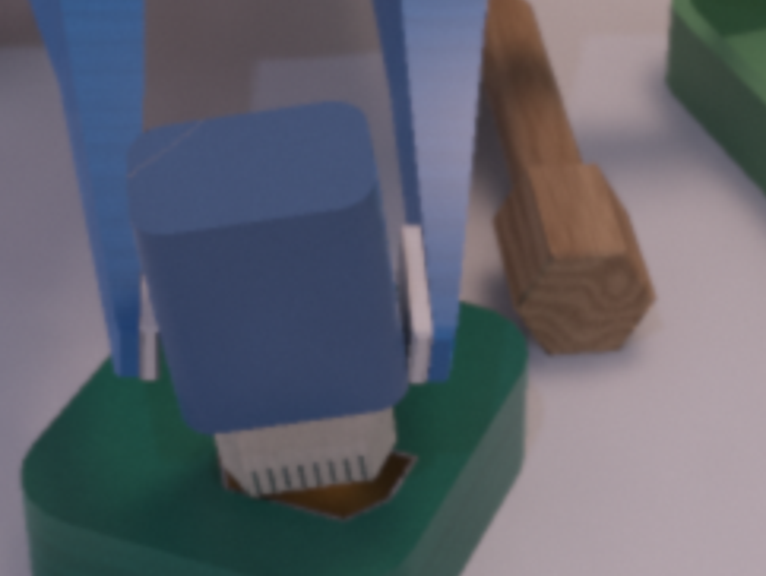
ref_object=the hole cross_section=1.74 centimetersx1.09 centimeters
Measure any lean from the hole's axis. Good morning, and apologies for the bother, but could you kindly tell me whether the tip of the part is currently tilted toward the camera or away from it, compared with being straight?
Away
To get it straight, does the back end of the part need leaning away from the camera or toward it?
Away from the camera
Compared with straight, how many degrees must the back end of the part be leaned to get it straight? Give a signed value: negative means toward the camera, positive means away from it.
+14°
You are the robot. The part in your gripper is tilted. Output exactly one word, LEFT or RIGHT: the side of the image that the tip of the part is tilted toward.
RIGHT
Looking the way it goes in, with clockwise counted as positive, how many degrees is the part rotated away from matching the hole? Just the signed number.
-27
